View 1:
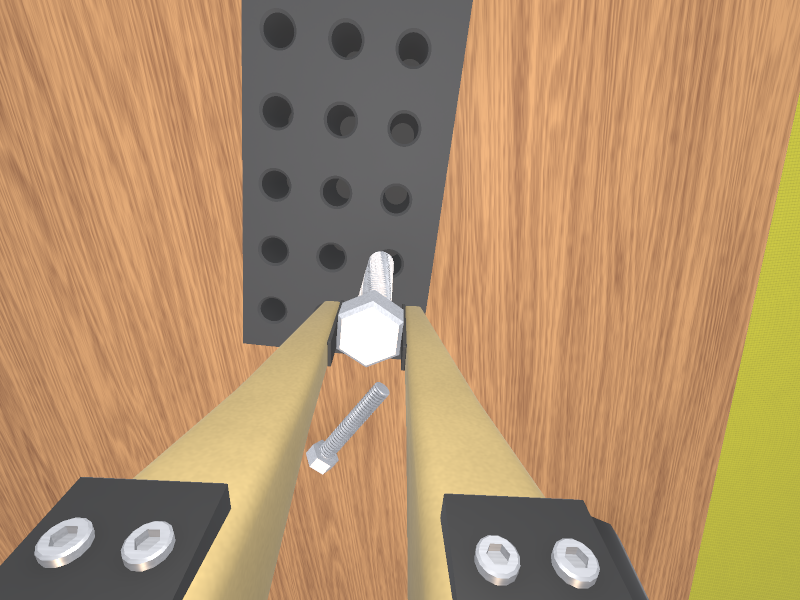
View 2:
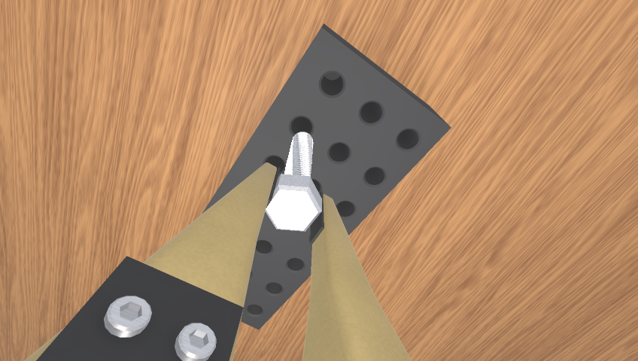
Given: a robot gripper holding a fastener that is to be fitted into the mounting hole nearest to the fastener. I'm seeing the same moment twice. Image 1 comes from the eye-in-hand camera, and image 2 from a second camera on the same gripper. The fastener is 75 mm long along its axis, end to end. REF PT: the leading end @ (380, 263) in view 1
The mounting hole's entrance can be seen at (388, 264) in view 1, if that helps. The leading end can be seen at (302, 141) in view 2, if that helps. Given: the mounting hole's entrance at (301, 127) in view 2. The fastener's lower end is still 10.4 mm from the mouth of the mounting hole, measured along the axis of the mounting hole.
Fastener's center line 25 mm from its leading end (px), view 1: (378, 280)
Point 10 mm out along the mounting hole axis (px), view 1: (388, 269)
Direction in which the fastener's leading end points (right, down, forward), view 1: [0.00, -0.36, 0.93]
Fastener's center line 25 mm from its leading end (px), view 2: (300, 157)
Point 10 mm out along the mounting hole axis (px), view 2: (299, 133)
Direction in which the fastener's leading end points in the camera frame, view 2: [0.01, -0.43, 0.90]
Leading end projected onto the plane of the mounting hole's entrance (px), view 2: (304, 134)
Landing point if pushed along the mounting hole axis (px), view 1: (381, 258)
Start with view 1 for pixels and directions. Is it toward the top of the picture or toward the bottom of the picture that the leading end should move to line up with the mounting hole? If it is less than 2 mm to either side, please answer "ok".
Down
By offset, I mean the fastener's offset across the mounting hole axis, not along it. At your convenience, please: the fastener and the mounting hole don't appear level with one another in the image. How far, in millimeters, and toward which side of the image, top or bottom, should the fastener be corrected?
Toward the bottom, 3.0 mm
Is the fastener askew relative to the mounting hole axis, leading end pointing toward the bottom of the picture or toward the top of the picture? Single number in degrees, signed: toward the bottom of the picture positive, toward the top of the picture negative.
-3
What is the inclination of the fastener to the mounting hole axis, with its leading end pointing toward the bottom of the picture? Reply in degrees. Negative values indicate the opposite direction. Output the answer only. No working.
-3
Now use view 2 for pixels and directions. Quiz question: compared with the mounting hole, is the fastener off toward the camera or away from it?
Away from it
